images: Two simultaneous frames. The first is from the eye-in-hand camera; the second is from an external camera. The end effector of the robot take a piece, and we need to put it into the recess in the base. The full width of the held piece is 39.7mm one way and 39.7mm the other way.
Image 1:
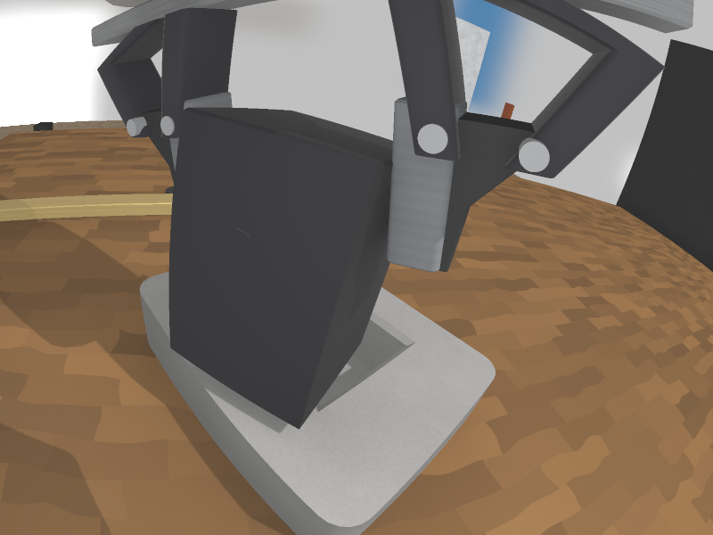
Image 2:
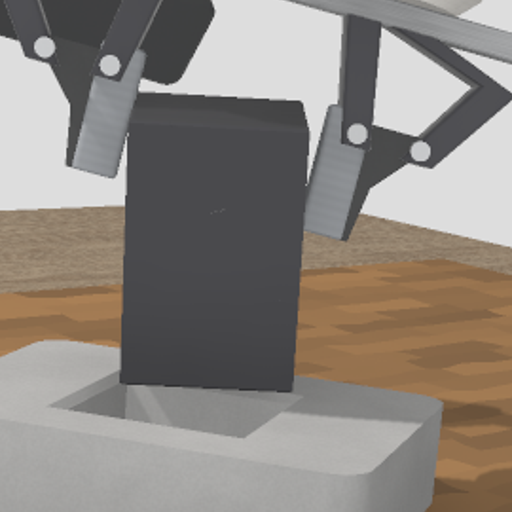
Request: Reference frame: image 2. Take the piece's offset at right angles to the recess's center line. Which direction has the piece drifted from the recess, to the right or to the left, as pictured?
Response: It has drifted to the right.
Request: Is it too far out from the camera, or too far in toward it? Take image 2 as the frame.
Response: Too far out from the camera, 21 mm.
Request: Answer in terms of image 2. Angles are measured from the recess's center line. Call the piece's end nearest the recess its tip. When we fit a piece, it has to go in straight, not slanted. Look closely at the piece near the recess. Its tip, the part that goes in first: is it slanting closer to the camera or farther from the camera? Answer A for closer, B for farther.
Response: B
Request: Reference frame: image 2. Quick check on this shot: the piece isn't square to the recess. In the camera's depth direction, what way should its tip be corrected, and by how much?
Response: Toward the camera, 4.2°
